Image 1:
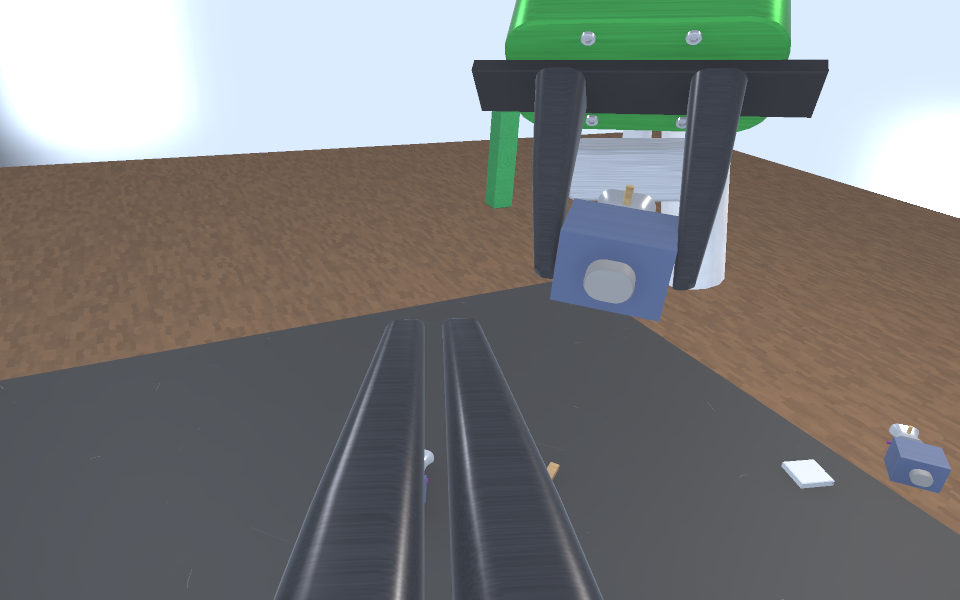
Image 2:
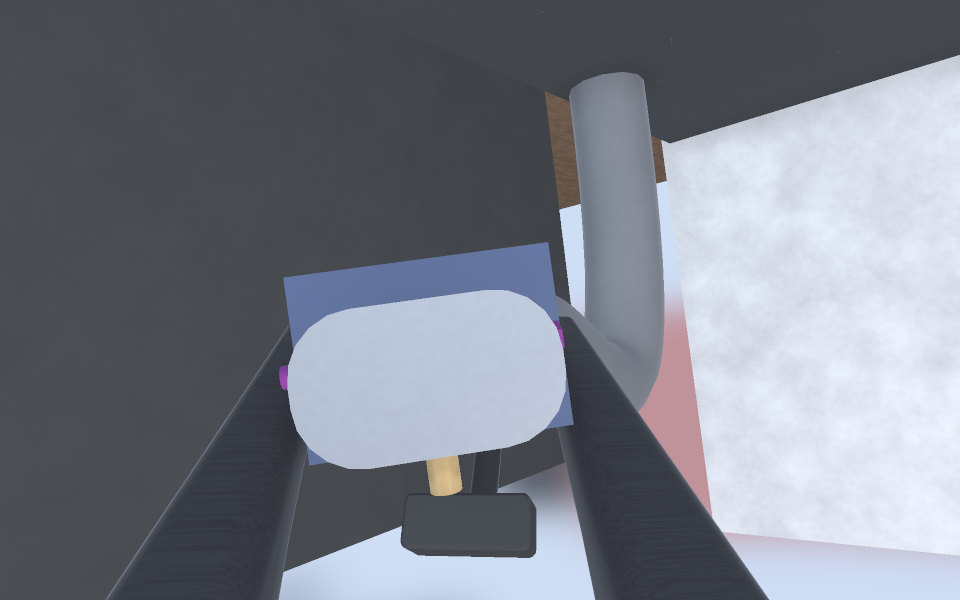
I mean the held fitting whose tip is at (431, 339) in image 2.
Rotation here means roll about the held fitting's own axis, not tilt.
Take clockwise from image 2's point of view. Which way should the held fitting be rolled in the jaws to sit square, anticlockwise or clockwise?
Clockwise

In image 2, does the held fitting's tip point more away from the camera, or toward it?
Away

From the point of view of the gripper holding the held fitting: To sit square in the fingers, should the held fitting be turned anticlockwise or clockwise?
Clockwise

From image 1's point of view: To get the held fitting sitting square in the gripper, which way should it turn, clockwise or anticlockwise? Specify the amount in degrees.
Anticlockwise, 7 degrees

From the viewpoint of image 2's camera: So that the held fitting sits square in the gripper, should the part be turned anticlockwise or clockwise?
Clockwise
